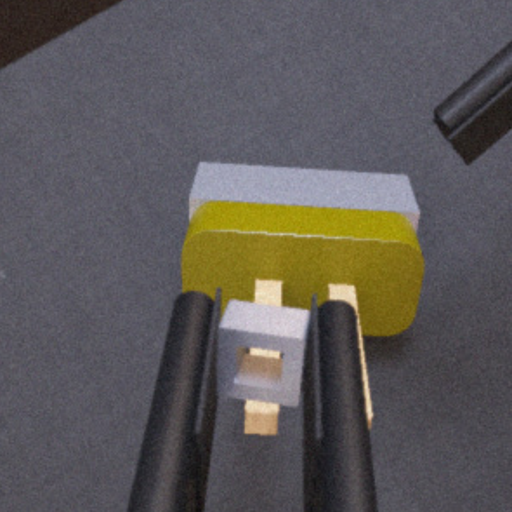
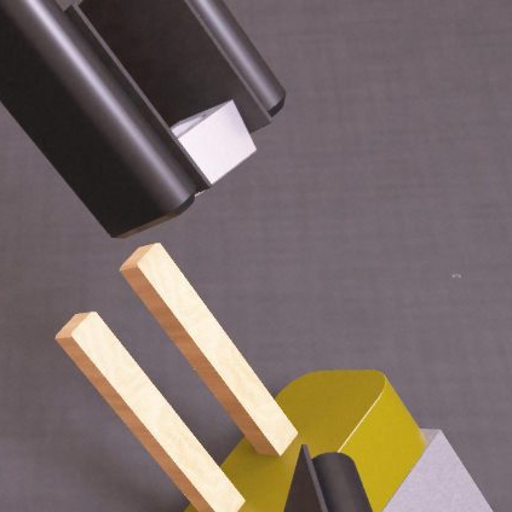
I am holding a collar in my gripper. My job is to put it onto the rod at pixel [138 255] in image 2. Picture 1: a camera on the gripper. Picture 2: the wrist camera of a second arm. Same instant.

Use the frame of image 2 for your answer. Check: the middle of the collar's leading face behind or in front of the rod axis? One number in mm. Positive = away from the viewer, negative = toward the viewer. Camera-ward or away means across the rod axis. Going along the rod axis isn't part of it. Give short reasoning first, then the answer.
Image 2: leading end at (201, 181), rod at (138, 255)
Image 1: leading end at (267, 338), rod at (261, 423)
Let g be the gap along the axis, d the offset away from image 2's camera, and s the offset to the right in image 2
s ≈ 17.7 mm
In image 2 it looks 3.5 mm out along the axis: 0.96 g + 0.27 d - 0.01 s = 3.5
In image 1 it looks 0.4 mm across the axis (right is positive): -0.55 d - 0.83 s = 0.4
Solving: g = 11.5 mm, d = -27.4 mm
Answer: -27.4
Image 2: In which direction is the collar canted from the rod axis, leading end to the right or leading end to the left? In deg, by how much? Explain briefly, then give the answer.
Leading end at (201, 181)
10 mm back along its center line: (174, 129)
If it were straight, that would be at (168, 133)
The difference has a component of 7.4 px to the right
At about 6.05 px/mm, that's 7.4 / 6.05 = 1.2 mm
Its tail end leans asin(1.2 / 10) = 7° that way, so its leading end points to the left
Answer: Left, 7 degrees
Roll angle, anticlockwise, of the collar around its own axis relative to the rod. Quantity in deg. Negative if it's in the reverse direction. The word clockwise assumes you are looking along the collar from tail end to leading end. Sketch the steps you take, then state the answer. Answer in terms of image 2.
Across its leading end, its midline runs from (171, 203) to (229, 159)
Matched to the rod, that would run from (171, 203) to (229, 159)
So it's rolled about 0°
Answer: 0
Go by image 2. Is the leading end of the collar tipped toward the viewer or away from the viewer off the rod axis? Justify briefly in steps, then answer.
Leading end at (201, 181)
10 mm back along its center line: (174, 129)
If it were straight, that would be at (168, 133)
The difference has a component of 0.8 px away from the viewer
At about 1.18 px/mm, that's 0.8 / 1.18 = 0.7 mm
Its tail end leans asin(0.7 / 10) = 4° that way, so its leading end points toward the viewer
Answer: Toward
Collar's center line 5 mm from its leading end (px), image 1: (263, 353)
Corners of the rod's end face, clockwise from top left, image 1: (247, 412), (275, 413), (274, 434), (246, 433)
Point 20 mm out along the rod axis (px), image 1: (257, 490)
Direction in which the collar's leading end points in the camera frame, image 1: [0.14, -0.52, 0.85]
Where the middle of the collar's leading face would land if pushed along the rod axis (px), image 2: (236, 233)
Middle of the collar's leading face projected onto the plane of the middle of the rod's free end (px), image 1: (269, 305)
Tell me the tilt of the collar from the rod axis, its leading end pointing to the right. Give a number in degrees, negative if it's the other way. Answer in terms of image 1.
8
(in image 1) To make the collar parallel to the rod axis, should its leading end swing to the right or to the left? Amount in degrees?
Left, 8 degrees
